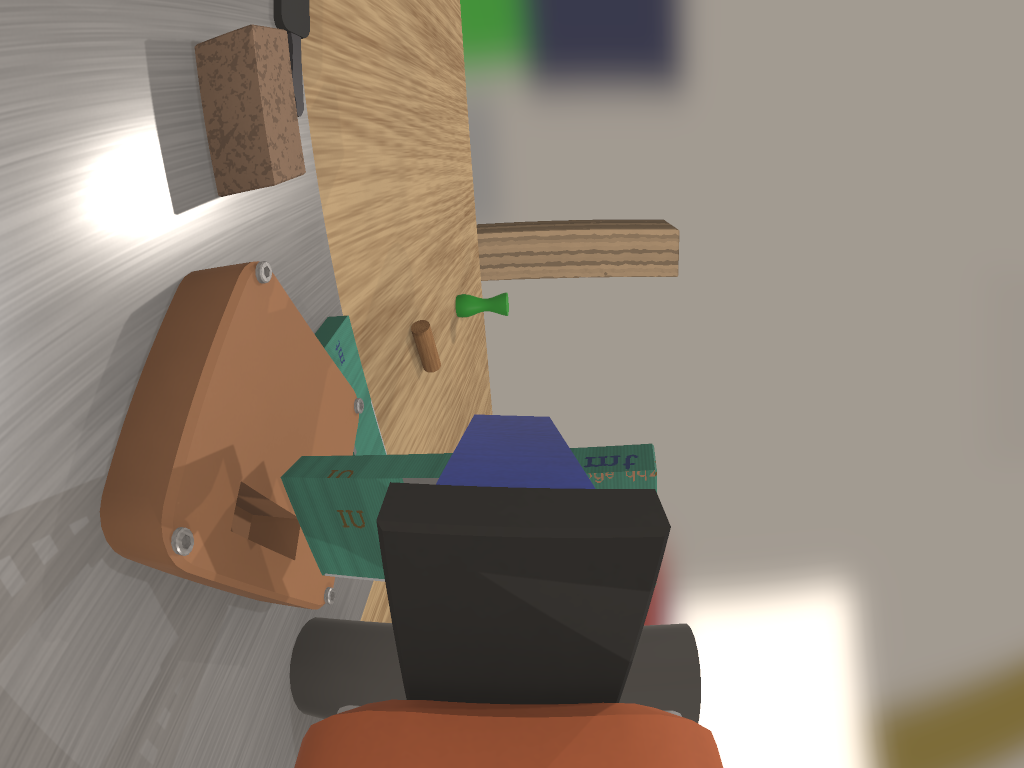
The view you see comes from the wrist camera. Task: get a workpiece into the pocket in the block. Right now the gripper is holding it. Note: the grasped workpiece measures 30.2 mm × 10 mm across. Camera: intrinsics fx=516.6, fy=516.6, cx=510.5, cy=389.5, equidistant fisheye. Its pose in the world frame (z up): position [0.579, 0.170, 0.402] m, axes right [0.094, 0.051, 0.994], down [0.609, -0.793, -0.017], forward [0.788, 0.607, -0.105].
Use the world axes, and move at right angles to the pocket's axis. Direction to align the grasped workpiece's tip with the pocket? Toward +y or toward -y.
-y
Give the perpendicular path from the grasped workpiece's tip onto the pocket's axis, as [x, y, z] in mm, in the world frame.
[0.3, -2.9, 0.0]
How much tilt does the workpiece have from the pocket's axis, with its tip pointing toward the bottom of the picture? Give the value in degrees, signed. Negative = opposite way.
+1
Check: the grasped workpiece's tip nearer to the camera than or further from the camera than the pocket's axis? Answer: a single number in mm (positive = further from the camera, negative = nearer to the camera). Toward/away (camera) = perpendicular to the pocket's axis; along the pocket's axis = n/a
+0.8
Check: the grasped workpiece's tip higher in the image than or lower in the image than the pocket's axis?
Higher
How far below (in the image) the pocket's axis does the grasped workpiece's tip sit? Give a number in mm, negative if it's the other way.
-2.8
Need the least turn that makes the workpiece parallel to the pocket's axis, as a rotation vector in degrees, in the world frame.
[-2, 7, 0]
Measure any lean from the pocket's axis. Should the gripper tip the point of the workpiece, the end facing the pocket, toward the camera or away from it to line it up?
Toward the camera
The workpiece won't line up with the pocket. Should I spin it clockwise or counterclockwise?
Spin it 38° counterclockwise.
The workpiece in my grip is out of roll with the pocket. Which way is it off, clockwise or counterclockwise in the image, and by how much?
Clockwise, by 38°.
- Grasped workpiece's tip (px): [310, 517]
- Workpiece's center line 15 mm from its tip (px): [360, 520]
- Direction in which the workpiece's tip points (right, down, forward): [-0.97, 0.07, 0.23]
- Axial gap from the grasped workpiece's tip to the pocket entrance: 11.6 mm
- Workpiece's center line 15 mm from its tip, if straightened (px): [364, 521]
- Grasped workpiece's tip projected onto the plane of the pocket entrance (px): [271, 514]
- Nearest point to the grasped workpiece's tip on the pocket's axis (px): [308, 528]
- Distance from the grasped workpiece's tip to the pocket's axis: 2.9 mm
